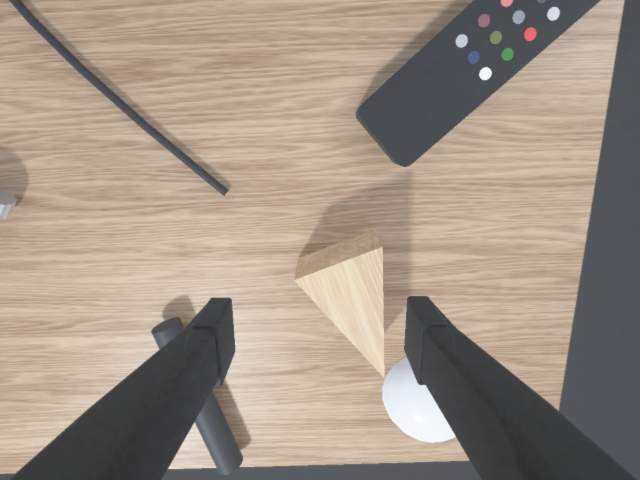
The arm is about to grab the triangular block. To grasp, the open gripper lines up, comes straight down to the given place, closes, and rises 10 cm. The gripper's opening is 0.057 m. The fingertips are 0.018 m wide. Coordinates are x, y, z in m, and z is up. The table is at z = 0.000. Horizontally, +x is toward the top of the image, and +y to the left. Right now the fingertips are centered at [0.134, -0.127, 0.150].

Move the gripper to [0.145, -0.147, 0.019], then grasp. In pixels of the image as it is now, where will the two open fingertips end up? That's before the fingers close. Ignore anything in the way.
[306, 214] and [392, 213]

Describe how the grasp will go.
The fingers miss it, and close on air.

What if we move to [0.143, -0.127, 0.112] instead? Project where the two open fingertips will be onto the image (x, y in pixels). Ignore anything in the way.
[252, 261] and [386, 260]

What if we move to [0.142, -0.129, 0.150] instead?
[237, 301] and [411, 300]

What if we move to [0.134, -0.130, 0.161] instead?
[235, 339] and [422, 338]

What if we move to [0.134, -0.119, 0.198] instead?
[145, 434] and [415, 432]

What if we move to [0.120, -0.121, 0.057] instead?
[260, 269] and [358, 269]

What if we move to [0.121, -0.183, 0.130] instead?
[388, 330] and [532, 328]

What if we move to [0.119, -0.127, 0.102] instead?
[258, 303] and [380, 302]

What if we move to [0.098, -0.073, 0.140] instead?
[104, 397] and [253, 396]
